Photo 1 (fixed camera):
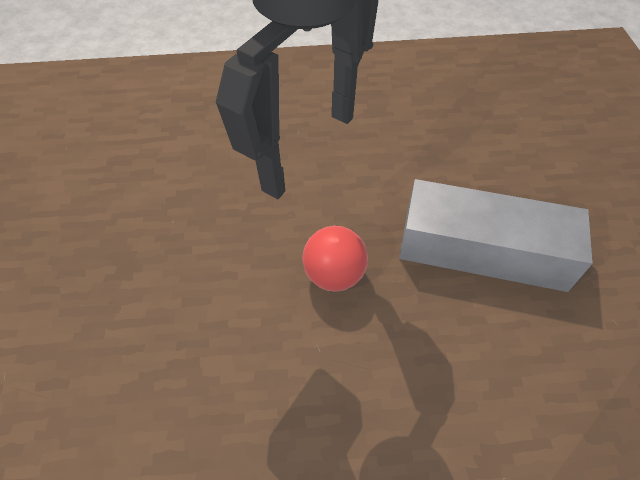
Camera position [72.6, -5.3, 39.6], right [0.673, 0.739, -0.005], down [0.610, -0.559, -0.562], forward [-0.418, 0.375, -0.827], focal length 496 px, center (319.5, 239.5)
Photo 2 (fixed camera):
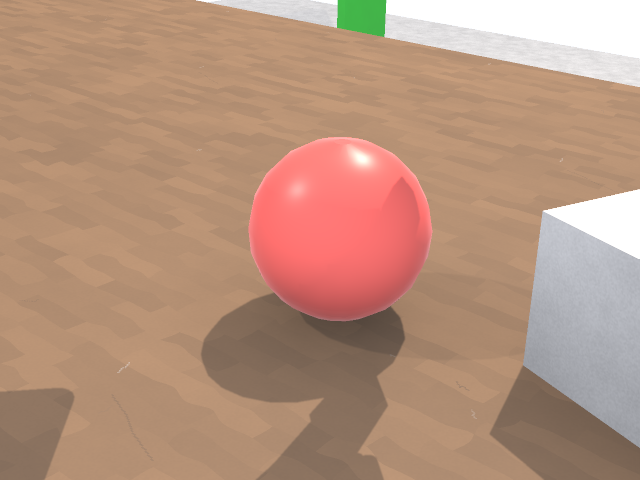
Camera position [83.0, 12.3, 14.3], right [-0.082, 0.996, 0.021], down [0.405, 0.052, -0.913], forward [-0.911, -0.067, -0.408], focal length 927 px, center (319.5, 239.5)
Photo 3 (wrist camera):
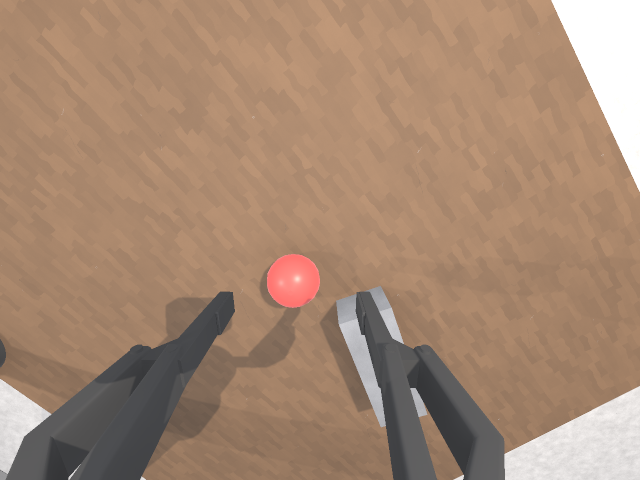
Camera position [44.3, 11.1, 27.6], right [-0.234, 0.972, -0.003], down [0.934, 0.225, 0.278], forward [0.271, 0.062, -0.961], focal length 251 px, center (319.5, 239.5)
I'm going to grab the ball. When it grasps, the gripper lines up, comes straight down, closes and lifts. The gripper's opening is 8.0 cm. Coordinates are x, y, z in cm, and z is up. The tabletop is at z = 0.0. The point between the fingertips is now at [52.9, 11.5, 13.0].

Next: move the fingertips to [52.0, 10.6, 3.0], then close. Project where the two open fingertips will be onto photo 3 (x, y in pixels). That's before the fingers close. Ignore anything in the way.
[259, 242] and [337, 242]

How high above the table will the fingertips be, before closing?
3.0 cm

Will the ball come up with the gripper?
No.

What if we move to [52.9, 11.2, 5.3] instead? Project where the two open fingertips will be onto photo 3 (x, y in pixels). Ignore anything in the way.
[258, 259] and [342, 259]

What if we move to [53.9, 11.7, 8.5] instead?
[253, 284] and [348, 284]

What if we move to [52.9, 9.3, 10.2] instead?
[218, 277] and [324, 277]

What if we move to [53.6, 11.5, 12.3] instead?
[237, 305] and [352, 305]

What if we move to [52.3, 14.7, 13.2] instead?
[283, 306] and [406, 306]

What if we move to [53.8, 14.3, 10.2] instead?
[280, 301] and [382, 301]

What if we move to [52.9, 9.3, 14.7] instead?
[186, 309] and [323, 309]

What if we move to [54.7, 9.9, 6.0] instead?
[239, 276] and [324, 276]
